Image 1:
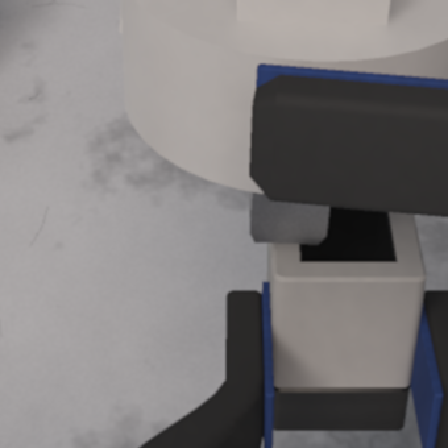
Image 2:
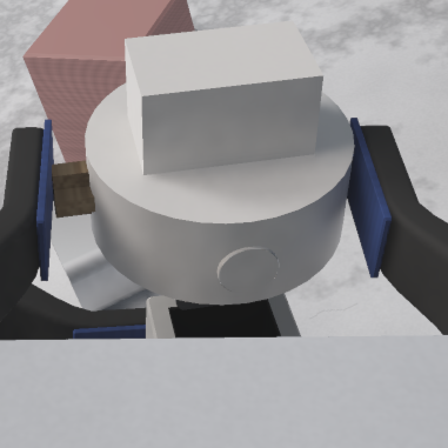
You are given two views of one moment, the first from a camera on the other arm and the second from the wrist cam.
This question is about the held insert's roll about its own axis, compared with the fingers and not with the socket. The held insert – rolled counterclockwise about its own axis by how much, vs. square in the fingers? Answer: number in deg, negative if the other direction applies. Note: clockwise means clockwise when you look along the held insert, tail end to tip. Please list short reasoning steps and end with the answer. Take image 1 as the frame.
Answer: Across its tip, its midline runs from x=253, y=212 to x=314, y=214
Square in the fingers, that would run from x=253, y=210 to x=314, y=216
So it's rolled about 8° counterclockwise
Final answer: +8
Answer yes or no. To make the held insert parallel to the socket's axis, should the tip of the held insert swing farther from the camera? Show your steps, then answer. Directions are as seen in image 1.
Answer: Tip at x=284, y=213
20 mm back along its center line: x=297, y=60
If it were straight, that would be at x=289, y=56
The difference has a component of 3.0 px closer to the camera
At about 4.53 px/mm, that's 3.0 / 4.53 = 0.7 mm
Its tail end leans asin(0.7 / 20) = 2° that way, so its tip points farther from the camera
Final answer: no
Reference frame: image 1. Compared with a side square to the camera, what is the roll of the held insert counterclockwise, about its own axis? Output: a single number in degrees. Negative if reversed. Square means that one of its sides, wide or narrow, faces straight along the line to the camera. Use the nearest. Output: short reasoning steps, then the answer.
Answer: Across its tip, its midline runs from x=253, y=212 to x=314, y=214
Square to the camera, that would run from x=253, y=210 to x=315, y=215
So it's rolled about 5° counterclockwise
Final answer: +5
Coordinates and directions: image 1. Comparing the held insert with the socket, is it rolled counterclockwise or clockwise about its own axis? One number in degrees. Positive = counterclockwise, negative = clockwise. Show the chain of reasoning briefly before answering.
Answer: Across its tip, its midline runs from x=253, y=212 to x=314, y=214
Matched to the socket, that would run from x=253, y=212 to x=315, y=214
So it's rolled about 1° counterclockwise
Final answer: +1
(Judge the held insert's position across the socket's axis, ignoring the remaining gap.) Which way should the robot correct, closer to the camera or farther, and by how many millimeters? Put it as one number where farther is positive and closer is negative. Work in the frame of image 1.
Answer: +1.1 mm
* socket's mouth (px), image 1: x=343, y=221
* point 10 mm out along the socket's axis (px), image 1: x=349, y=148
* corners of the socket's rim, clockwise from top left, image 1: x=297, y=185, x=381, y=185, x=394, y=260, x=302, y=260
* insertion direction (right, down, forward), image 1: [0.00, 0.74, 0.67]
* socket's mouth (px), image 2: x=225, y=327
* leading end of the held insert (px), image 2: x=213, y=288
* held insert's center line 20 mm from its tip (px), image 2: x=216, y=191
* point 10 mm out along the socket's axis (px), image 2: x=229, y=279
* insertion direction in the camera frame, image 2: [0.00, 0.79, 0.61]
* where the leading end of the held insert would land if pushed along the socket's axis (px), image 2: x=212, y=295
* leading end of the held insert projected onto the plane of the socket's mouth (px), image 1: x=283, y=223
